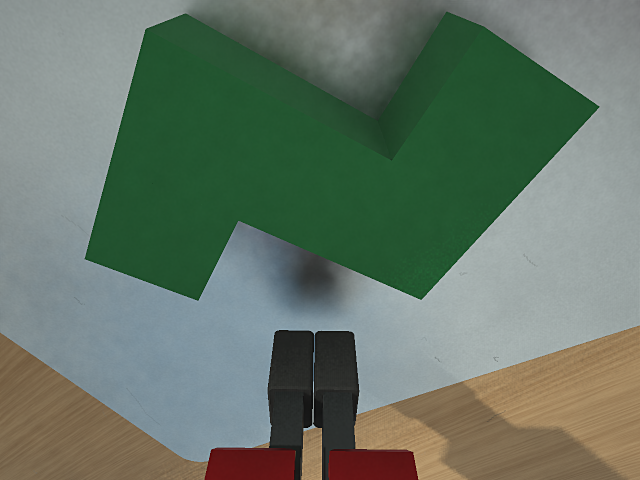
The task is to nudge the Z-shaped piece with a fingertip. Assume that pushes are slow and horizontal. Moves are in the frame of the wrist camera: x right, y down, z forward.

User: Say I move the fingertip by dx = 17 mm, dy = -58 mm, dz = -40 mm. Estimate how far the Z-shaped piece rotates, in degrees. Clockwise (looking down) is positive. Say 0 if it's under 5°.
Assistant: -45
